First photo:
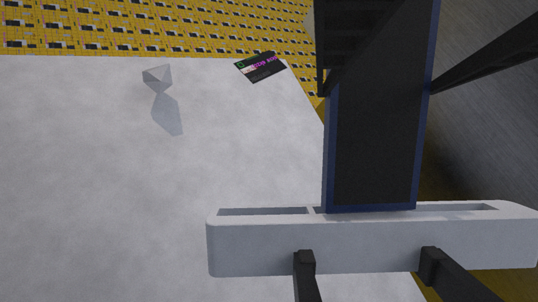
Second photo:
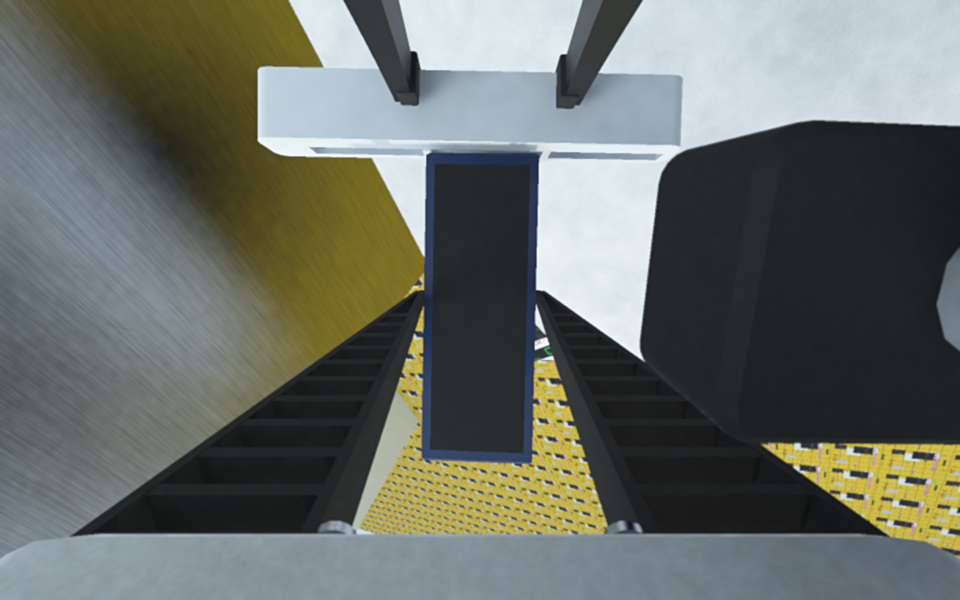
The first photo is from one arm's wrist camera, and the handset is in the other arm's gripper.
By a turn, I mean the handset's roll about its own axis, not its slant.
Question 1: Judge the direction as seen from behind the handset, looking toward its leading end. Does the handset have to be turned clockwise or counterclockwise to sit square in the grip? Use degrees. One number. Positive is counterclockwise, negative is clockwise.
-2.9
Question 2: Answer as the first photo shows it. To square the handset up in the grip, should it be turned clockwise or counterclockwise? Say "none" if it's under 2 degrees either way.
Clockwise
